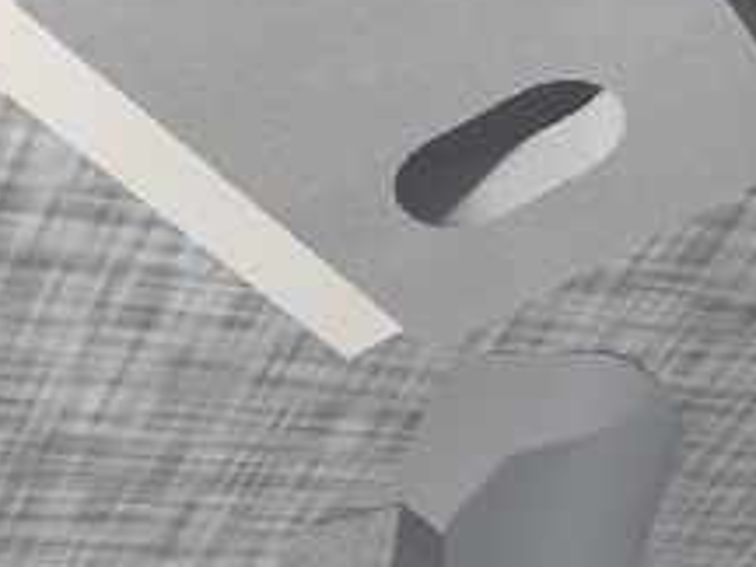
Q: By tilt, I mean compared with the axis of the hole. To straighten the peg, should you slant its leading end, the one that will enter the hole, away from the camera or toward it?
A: toward
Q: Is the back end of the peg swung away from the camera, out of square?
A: No
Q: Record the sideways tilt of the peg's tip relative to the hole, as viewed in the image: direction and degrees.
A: Right, 31°
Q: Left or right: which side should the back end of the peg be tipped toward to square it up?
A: Right
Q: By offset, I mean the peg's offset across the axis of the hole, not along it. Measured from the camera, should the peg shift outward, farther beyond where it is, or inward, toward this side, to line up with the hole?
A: Outward
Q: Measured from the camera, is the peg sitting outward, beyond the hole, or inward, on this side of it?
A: Inward
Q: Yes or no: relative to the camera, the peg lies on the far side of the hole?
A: No
